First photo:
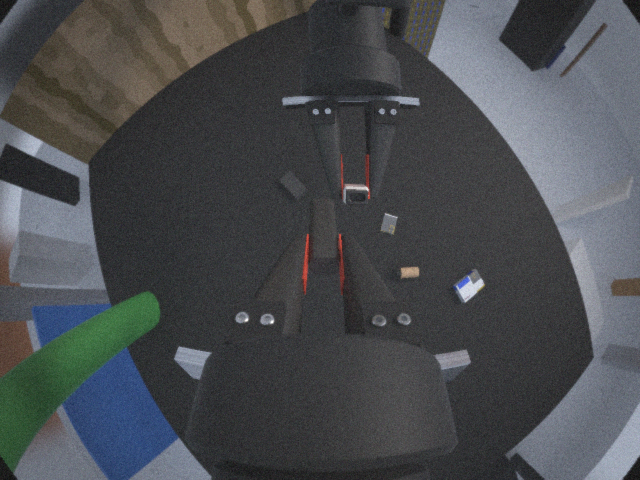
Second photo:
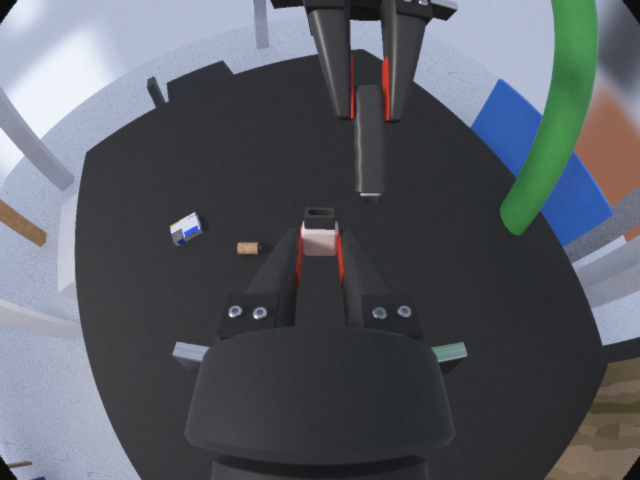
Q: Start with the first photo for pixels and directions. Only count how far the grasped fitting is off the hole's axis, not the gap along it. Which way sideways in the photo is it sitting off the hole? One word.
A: left
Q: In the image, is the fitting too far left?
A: Yes
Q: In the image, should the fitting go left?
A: No
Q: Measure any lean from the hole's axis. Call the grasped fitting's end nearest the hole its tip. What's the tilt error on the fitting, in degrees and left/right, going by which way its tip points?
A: 3° left
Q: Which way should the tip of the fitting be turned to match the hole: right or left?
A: Right
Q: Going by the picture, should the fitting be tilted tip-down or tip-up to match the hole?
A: tip-down
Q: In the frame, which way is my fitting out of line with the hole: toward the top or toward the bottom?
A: bottom
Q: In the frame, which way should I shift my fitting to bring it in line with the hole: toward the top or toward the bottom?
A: top
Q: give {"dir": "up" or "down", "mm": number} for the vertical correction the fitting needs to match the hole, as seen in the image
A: {"dir": "up", "mm": 3.0}
